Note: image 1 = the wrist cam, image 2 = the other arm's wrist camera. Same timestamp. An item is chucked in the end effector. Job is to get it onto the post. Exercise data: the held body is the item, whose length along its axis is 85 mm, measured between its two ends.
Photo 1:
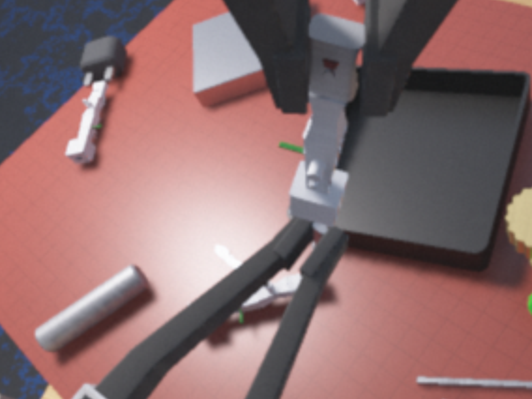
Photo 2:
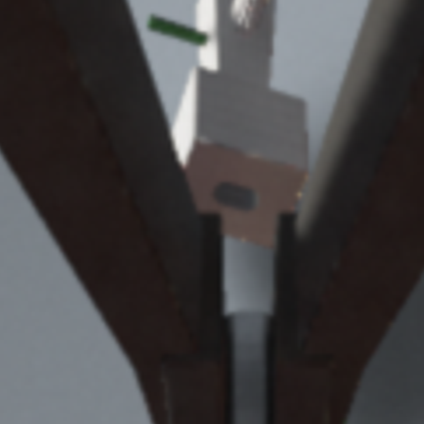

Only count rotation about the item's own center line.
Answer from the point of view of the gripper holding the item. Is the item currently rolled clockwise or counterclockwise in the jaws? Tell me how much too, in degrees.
Clockwise, 14.4 degrees
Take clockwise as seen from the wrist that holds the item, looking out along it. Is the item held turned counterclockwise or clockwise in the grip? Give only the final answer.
Clockwise
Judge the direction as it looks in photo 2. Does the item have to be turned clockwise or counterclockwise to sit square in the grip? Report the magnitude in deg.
Clockwise, 14.4 degrees
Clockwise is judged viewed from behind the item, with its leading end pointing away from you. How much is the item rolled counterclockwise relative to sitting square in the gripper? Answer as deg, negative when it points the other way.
-14.4
